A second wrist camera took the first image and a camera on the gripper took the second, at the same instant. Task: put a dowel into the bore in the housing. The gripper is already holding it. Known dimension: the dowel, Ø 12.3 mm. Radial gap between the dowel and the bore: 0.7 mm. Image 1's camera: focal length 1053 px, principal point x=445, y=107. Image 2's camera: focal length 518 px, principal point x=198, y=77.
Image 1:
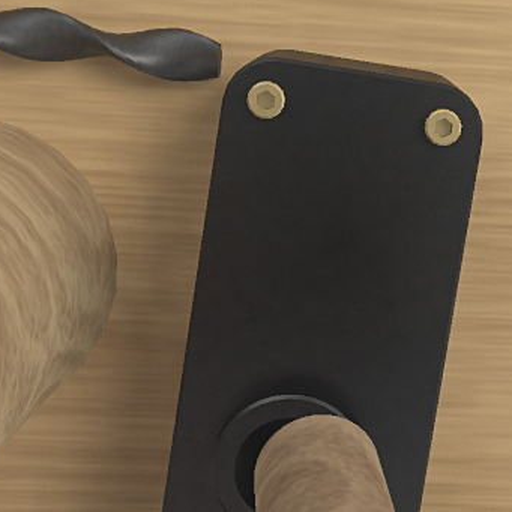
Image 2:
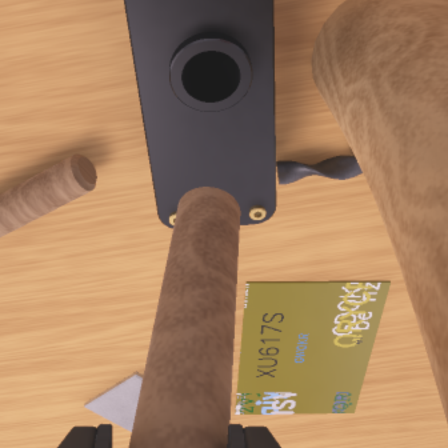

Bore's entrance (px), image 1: x=289, y=470
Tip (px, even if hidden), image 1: x=316, y=466
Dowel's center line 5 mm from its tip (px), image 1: x=320, y=491
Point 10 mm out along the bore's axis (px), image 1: x=283, y=507
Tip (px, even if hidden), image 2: x=209, y=206
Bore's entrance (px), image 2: x=211, y=77
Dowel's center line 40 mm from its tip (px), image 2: x=183, y=416
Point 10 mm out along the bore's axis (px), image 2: x=212, y=99
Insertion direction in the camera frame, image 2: [-0.02, -0.48, 0.88]
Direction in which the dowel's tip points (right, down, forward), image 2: [0.11, -0.47, 0.88]
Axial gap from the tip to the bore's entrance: 28.0 mm
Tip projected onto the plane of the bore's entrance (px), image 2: x=205, y=126
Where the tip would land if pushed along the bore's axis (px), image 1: x=324, y=369
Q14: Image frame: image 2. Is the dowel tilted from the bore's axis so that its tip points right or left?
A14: Right
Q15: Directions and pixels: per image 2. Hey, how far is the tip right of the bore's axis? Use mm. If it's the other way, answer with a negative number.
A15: -2.2
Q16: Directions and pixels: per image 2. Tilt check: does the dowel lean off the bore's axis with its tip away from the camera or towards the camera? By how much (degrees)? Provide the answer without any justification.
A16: Away, 1°
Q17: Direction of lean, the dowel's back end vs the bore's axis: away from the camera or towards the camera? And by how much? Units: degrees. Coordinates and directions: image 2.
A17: Towards, 1°
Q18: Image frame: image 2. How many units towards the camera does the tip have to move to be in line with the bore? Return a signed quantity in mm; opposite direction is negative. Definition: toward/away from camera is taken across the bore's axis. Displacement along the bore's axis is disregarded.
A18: 13.7
